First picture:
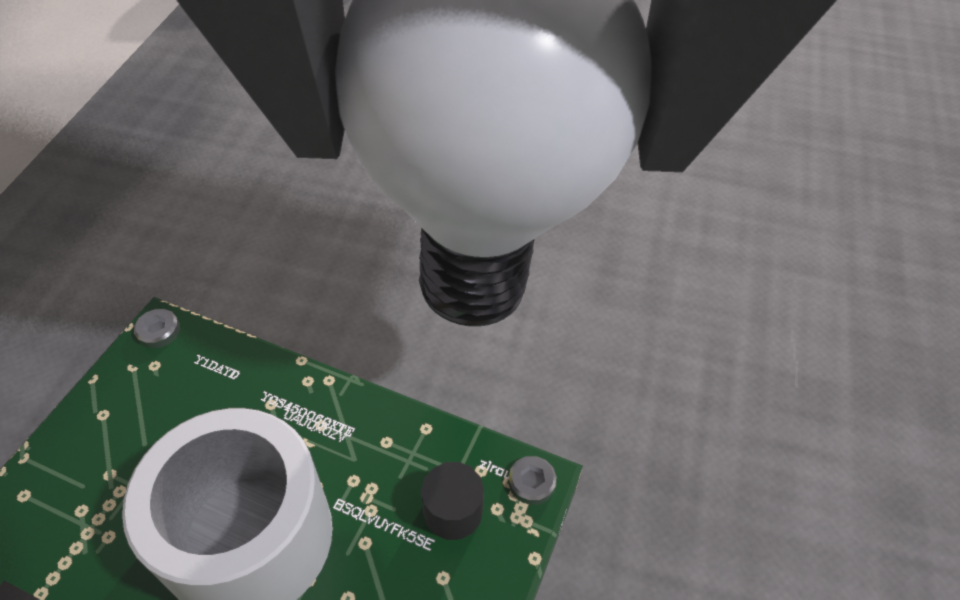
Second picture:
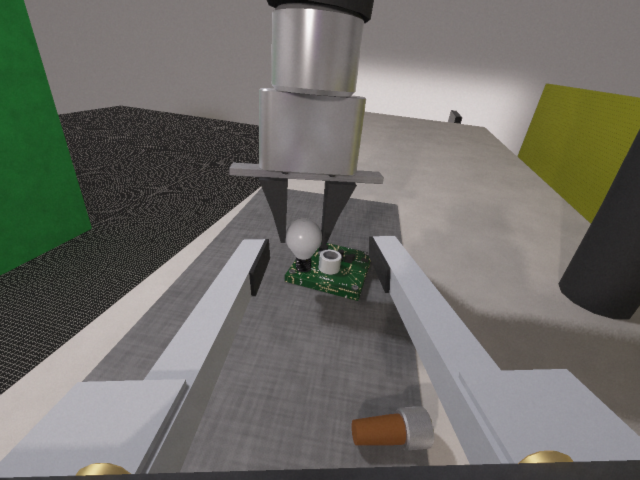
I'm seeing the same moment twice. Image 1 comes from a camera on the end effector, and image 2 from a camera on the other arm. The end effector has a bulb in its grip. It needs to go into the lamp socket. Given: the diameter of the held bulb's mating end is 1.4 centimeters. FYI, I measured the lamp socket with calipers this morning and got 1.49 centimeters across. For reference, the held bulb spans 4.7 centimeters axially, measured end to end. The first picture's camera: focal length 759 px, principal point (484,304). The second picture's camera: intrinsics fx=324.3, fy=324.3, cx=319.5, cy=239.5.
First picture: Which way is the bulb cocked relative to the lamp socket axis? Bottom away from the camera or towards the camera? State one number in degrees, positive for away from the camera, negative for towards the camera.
1
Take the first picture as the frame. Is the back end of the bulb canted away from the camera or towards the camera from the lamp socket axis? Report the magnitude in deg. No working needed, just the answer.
1° towards
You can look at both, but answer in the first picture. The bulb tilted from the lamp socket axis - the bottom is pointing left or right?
Left
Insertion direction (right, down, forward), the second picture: [-0.09, 0.86, 0.50]
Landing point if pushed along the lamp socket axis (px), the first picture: (472,300)
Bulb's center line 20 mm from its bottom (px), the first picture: (484,172)
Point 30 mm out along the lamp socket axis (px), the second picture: (334,227)
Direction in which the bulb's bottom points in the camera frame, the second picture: [-0.03, 0.86, 0.50]
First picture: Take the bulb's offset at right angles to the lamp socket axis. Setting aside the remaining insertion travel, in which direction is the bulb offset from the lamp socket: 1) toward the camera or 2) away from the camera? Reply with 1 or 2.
2
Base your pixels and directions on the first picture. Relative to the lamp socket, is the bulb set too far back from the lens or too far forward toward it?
Too far back from the lens, 18.2 mm.
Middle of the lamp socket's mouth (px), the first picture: (219,488)
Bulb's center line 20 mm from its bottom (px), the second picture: (303,248)
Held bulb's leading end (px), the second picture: (303,268)
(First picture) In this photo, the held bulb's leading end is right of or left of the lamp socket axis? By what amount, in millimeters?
34.2 mm right
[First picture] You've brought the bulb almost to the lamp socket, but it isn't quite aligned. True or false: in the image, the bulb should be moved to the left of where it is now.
True
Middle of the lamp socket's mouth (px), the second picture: (330,255)
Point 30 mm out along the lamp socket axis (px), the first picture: (123,333)
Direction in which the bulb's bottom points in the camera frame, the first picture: [-0.08, 0.60, 0.79]
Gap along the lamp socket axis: 3.1 mm
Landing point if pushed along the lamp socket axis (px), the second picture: (303,271)
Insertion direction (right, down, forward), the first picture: [-0.02, 0.61, 0.80]
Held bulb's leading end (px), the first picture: (472,286)
